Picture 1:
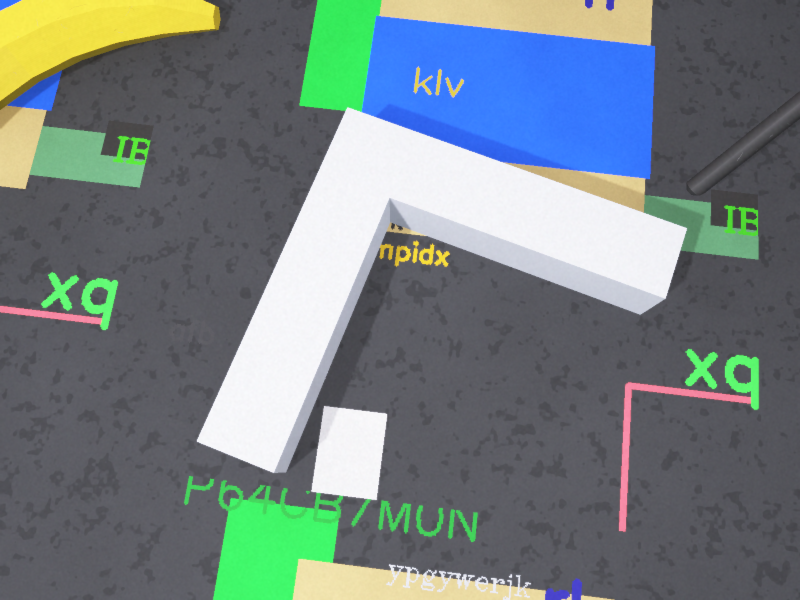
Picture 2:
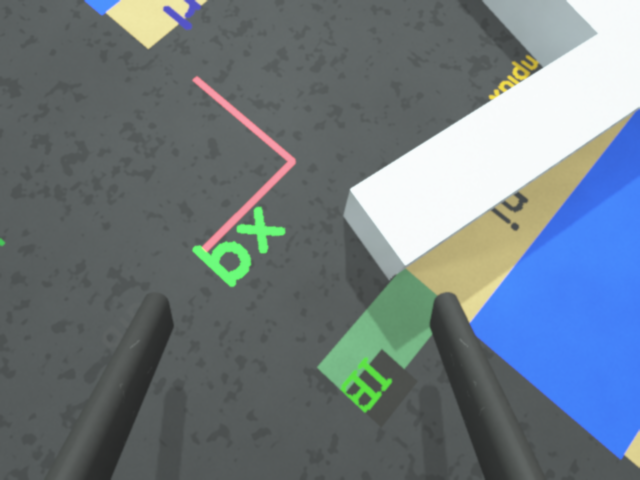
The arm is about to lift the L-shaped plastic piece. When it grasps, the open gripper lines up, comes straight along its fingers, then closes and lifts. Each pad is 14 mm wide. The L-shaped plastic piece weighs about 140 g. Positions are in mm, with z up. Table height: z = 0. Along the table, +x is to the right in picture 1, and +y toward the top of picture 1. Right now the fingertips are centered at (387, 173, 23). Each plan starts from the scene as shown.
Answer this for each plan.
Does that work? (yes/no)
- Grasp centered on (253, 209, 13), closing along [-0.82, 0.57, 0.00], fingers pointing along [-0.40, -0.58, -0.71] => no
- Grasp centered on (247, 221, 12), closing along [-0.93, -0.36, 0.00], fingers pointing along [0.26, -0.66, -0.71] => no
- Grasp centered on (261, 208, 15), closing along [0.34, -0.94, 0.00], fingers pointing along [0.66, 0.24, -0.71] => yes
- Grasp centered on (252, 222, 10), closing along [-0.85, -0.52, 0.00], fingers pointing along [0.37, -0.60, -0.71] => no
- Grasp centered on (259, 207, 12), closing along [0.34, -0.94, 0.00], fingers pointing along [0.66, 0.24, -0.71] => yes
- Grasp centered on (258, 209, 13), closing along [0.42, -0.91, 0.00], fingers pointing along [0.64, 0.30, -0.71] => yes
